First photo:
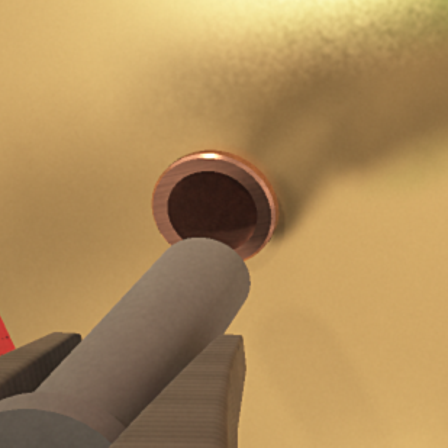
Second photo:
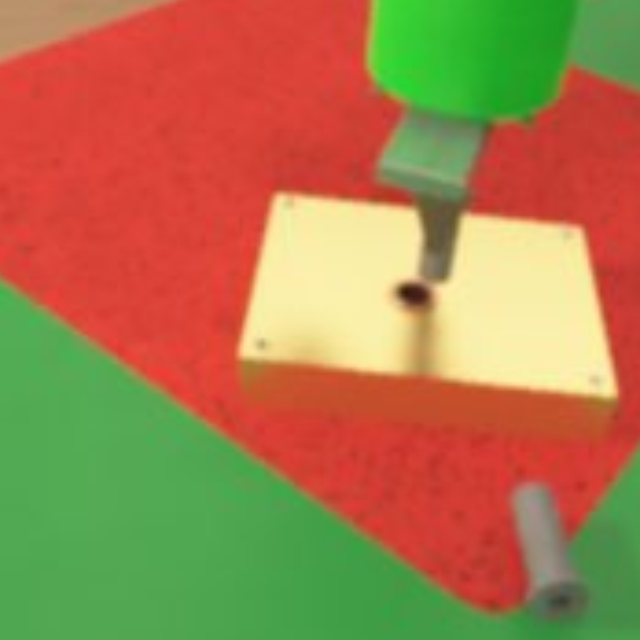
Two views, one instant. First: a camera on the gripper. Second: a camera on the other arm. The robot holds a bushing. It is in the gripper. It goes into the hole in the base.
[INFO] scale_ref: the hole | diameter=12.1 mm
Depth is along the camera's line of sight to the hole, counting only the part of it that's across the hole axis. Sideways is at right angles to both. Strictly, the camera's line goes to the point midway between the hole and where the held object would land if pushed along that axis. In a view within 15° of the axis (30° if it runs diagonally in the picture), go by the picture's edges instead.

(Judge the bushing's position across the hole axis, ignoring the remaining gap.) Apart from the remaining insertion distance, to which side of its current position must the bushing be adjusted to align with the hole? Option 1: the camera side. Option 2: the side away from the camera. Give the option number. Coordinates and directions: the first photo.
1
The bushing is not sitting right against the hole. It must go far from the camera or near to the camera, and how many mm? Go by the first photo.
Near to the camera, by 2 mm.
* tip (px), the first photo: (203, 279)
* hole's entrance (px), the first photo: (212, 212)
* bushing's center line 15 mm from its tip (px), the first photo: (143, 356)
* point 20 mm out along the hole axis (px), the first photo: (131, 297)
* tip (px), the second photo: (433, 273)
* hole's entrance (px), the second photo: (414, 293)
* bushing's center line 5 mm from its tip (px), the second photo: (436, 261)
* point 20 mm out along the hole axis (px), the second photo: (421, 244)
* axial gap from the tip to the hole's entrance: 8 mm
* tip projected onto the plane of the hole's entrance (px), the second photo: (430, 293)
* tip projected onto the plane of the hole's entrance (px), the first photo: (230, 246)
